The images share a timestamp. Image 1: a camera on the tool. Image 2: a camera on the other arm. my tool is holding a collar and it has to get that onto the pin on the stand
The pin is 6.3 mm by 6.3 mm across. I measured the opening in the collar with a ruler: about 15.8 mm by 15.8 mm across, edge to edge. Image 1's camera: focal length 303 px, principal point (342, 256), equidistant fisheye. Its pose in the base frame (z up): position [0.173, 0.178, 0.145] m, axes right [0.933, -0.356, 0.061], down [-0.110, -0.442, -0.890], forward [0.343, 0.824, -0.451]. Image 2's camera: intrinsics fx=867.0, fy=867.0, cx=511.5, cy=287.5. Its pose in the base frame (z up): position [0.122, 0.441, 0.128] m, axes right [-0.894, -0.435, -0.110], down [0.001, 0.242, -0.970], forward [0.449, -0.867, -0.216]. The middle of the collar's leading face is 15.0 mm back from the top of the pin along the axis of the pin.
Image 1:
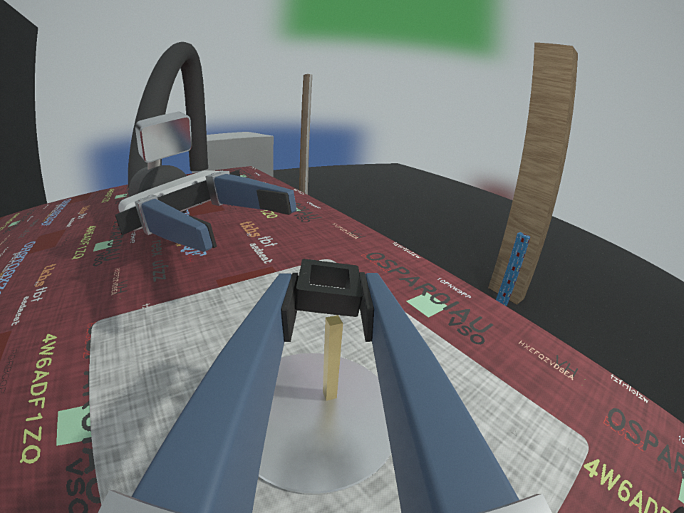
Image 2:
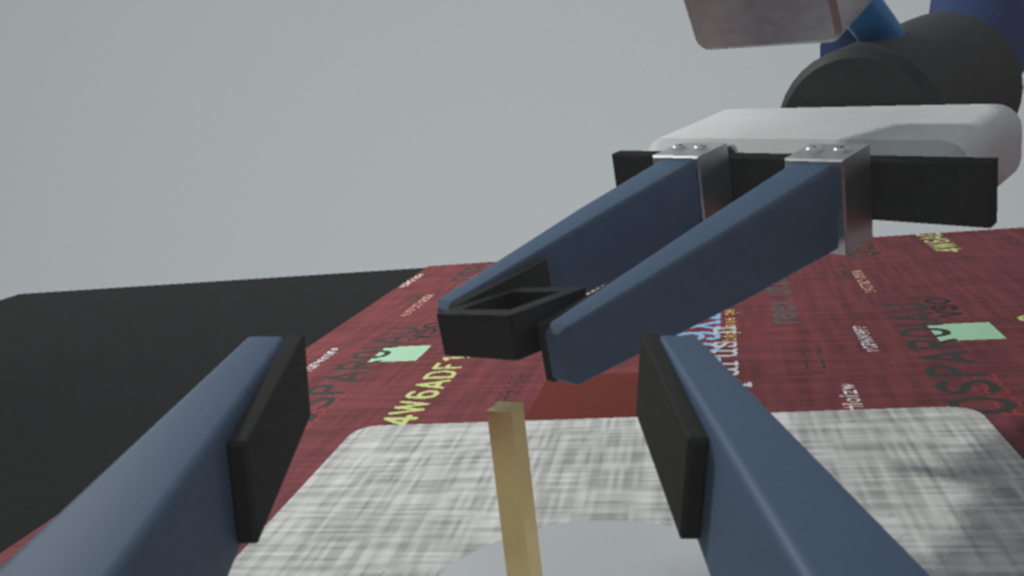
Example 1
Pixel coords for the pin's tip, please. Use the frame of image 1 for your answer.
(334, 320)
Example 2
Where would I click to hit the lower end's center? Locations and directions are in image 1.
(326, 296)
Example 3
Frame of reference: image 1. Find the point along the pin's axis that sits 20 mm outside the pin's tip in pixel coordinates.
(336, 282)
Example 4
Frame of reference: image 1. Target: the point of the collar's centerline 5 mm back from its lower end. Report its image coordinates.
(328, 286)
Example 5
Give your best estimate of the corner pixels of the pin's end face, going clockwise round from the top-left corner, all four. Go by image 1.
(325, 317), (338, 314), (343, 323), (329, 325)
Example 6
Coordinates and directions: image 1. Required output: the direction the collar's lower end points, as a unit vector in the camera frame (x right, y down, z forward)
[-0.15, 0.89, 0.44]
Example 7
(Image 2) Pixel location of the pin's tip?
(504, 406)
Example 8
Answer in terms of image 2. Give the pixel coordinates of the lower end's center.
(518, 342)
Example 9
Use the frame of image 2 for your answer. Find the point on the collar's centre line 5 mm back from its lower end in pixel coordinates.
(514, 320)
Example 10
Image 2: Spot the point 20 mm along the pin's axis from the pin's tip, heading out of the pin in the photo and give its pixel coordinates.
(494, 322)
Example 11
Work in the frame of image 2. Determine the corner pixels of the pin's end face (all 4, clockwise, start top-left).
(486, 410), (498, 401), (522, 402), (511, 412)
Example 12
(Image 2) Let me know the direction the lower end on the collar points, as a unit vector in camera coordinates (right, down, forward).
[0.18, 0.97, 0.16]
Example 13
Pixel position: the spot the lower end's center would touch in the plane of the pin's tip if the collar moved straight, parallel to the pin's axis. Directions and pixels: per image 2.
(525, 405)
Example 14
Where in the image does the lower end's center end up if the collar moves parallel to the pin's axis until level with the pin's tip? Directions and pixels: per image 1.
(325, 324)
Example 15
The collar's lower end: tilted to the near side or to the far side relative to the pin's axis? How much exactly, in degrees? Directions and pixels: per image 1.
1 deg to the near side
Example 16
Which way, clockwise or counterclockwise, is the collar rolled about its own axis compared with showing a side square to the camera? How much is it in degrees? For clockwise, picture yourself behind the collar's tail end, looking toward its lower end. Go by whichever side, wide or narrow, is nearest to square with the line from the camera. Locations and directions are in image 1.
4 deg counterclockwise
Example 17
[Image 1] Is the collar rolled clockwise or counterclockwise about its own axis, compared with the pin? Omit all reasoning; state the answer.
Clockwise
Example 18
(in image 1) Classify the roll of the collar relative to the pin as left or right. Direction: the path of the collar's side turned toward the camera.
Left
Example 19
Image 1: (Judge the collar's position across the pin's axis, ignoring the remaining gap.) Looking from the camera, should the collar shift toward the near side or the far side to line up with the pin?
Far side
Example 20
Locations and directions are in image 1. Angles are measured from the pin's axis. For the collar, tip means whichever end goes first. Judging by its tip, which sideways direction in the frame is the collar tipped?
Left
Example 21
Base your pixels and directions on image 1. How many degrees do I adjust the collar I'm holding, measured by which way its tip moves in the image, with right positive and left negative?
5°
